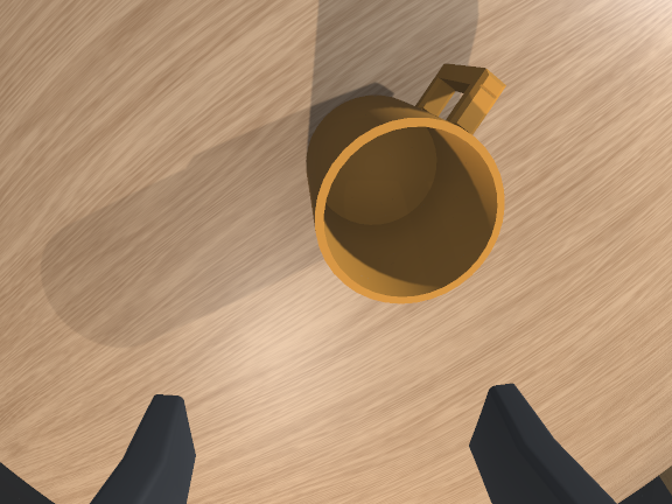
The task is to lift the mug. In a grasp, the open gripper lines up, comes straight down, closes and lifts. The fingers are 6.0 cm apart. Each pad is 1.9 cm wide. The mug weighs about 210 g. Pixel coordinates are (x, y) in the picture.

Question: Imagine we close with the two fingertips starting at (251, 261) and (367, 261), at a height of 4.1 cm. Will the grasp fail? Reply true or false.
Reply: true
